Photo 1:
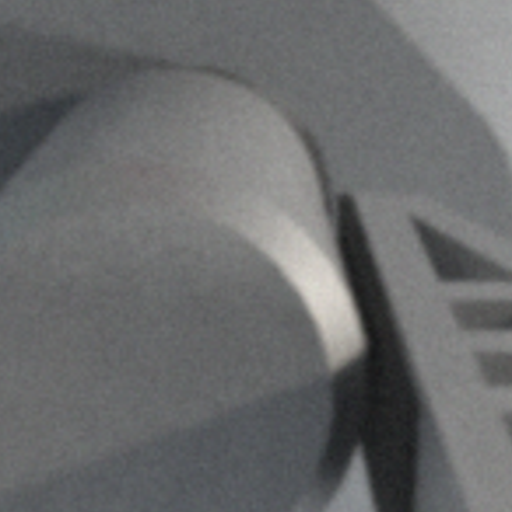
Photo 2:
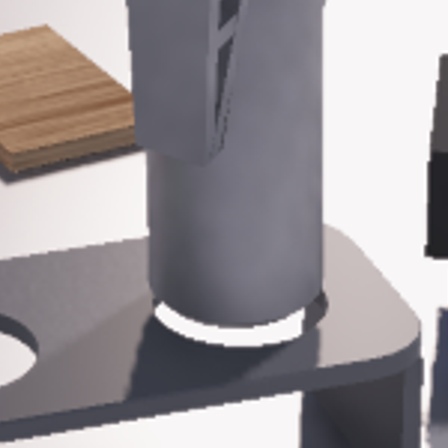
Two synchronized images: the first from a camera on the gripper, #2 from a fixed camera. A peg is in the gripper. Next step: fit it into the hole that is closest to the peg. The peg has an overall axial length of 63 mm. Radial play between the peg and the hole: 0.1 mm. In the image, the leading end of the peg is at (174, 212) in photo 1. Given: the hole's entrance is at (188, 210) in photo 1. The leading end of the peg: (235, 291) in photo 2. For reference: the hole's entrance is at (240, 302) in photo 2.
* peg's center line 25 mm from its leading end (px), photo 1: (162, 265)
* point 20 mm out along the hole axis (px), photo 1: (191, 250)
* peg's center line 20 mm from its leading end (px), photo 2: (234, 170)
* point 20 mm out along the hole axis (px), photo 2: (241, 180)
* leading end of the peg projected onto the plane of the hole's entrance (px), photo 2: (235, 305)
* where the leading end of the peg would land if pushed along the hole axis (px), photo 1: (174, 207)
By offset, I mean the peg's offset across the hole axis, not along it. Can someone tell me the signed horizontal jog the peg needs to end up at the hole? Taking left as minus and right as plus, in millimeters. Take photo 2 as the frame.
+1 mm
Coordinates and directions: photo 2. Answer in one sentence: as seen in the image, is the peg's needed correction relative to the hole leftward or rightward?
Its needed correction is rightward.
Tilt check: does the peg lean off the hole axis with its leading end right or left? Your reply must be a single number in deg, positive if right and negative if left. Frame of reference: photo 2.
+1
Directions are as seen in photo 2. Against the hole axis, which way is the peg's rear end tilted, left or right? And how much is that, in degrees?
1 degree left
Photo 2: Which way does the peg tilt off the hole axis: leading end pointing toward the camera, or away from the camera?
away
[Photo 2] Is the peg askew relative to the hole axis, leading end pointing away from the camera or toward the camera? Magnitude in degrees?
2 degrees away
